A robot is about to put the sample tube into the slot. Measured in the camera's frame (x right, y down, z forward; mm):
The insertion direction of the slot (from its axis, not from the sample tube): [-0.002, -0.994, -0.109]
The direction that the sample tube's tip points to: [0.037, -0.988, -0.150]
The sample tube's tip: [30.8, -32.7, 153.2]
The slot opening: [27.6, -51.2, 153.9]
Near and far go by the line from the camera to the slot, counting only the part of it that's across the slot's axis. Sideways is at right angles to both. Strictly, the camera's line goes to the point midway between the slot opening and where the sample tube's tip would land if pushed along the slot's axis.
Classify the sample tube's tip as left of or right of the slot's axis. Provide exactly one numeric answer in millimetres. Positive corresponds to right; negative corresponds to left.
4
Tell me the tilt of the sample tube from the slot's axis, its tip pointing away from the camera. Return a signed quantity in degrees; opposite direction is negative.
-2
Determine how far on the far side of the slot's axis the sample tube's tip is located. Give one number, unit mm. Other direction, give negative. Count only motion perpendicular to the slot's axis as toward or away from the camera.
-2
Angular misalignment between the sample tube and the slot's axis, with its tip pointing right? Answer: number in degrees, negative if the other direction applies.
3
